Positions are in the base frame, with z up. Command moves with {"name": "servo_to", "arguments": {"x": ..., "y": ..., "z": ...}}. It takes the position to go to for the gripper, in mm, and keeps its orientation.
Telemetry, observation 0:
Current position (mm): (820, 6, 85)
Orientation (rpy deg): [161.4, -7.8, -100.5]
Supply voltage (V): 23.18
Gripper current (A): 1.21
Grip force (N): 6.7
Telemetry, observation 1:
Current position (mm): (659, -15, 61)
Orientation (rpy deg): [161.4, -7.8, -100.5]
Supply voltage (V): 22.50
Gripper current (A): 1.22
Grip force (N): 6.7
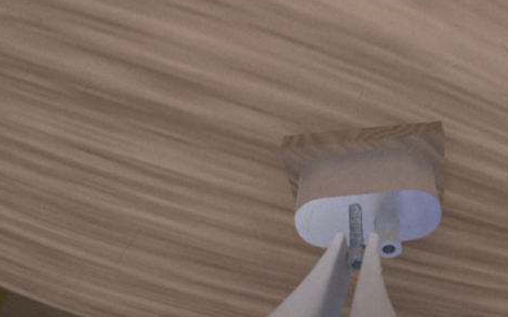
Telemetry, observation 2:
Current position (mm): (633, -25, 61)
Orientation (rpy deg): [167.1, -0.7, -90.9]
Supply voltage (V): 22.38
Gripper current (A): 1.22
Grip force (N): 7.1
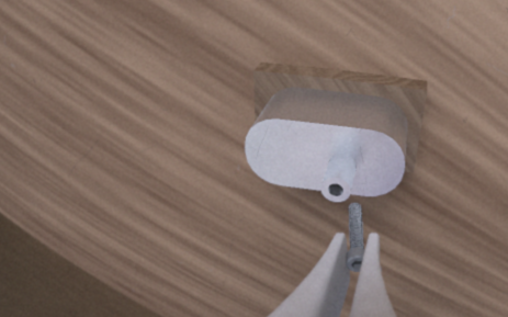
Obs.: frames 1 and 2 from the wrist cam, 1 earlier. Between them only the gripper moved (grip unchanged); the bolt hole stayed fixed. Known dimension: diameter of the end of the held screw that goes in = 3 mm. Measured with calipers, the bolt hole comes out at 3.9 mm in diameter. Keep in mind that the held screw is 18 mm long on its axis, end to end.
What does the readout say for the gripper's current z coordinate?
61 mm

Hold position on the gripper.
{"name": "servo_to", "arguments": {"x": 633, "y": -25, "z": 61}}

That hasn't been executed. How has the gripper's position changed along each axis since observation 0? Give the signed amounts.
(-187, -31, -24)

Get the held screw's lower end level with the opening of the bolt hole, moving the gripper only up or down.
{"name": "servo_to", "arguments": {"x": 633, "y": -25, "z": 53}}
